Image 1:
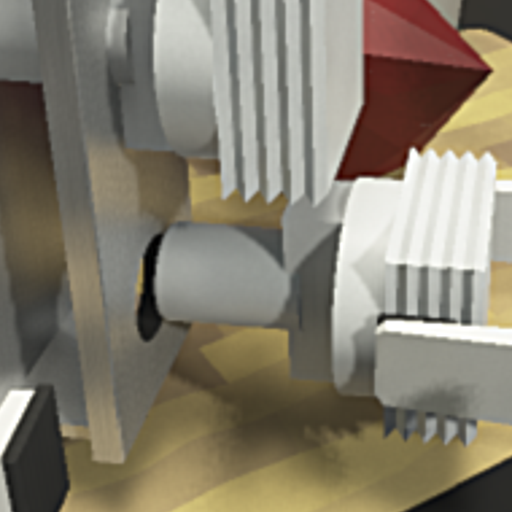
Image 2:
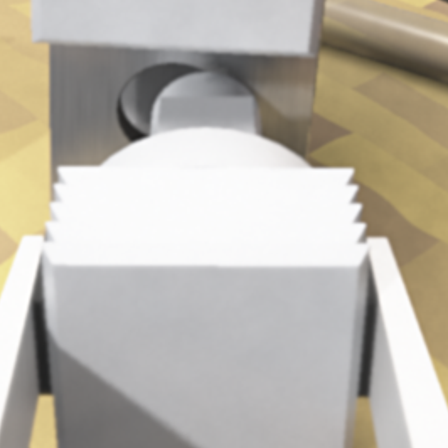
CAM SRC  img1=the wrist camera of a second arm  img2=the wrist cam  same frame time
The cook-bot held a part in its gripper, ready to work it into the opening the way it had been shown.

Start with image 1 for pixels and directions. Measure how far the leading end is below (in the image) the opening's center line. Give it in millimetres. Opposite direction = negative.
-4
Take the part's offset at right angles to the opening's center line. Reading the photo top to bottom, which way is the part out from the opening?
Toward the top
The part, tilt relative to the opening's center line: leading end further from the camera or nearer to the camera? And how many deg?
0.0°
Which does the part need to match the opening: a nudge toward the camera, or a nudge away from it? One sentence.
It needs a nudge toward the camera.
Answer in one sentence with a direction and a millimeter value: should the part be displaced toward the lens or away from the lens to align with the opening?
It should be displaced 5 mm toward the lens.
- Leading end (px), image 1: [170, 269]
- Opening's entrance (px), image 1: [153, 287]
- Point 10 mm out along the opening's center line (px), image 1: [203, 291]
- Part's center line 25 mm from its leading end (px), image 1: [292, 279]
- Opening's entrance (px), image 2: [173, 112]
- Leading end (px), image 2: [206, 117]
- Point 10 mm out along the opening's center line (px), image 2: [171, 142]
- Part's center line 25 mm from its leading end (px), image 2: [205, 198]
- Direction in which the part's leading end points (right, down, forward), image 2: [0.00, -0.41, 0.91]
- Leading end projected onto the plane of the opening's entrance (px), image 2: [206, 112]
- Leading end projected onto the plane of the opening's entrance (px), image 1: [163, 269]
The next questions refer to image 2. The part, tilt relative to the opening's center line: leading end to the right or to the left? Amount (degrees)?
0.0°
